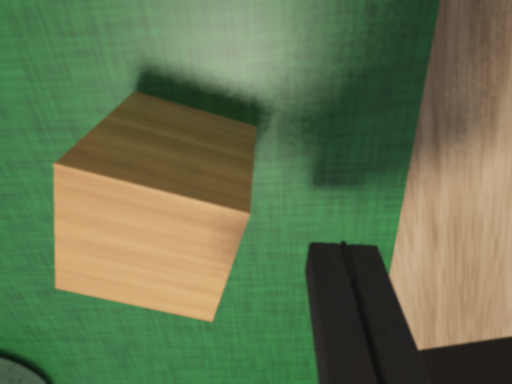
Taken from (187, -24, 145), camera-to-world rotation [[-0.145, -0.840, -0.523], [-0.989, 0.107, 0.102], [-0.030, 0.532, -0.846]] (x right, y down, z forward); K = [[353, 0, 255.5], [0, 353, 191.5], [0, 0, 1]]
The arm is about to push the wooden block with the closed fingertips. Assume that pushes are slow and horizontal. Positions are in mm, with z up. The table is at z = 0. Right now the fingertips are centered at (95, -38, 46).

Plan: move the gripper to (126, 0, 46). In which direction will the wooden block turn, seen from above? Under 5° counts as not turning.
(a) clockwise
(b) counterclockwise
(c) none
b

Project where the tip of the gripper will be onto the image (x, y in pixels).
(220, 197)

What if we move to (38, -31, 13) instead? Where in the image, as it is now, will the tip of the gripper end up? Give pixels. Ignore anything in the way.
(316, 293)

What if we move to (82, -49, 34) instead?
(361, 257)
